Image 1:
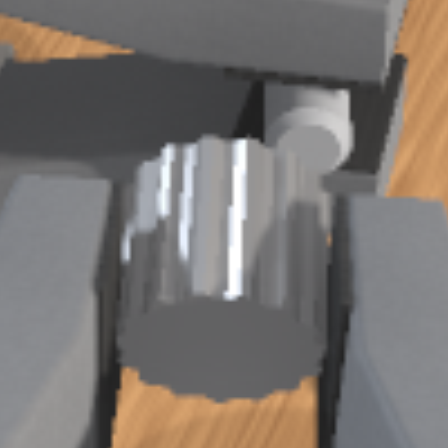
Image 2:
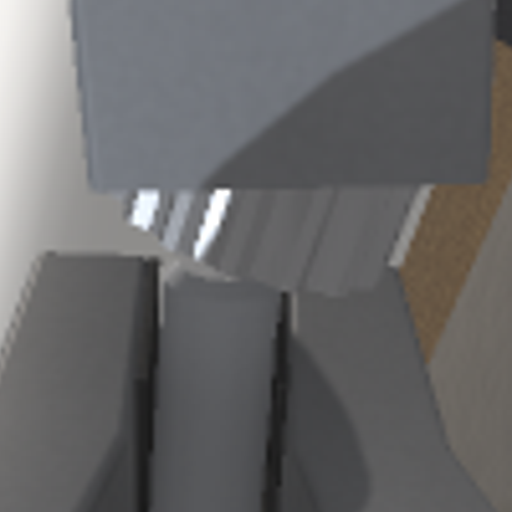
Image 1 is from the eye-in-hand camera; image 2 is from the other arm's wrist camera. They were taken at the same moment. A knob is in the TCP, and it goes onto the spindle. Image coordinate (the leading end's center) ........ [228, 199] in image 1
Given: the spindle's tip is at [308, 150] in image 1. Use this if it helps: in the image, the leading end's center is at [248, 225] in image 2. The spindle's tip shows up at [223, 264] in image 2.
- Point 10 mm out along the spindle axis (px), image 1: [310, 220]
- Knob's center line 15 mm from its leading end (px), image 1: [220, 339]
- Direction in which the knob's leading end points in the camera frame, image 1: [0.05, -0.84, 0.53]
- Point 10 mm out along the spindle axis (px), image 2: [234, 122]
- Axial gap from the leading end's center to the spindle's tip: 5.5 mm
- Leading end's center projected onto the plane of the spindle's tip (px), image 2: [241, 305]
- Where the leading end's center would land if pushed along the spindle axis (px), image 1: [229, 162]
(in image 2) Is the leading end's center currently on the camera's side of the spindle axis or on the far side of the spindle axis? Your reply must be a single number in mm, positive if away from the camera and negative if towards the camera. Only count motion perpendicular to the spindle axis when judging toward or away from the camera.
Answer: -7.4
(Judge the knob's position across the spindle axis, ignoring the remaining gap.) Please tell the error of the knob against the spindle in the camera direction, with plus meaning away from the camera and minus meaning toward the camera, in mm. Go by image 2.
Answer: -7.4 mm
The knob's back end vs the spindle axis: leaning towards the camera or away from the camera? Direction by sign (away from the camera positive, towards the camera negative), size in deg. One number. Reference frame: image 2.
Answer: -2
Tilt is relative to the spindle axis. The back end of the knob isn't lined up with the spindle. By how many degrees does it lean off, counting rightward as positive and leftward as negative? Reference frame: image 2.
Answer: +14°
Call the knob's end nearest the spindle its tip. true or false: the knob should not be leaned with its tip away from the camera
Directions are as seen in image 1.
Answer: false
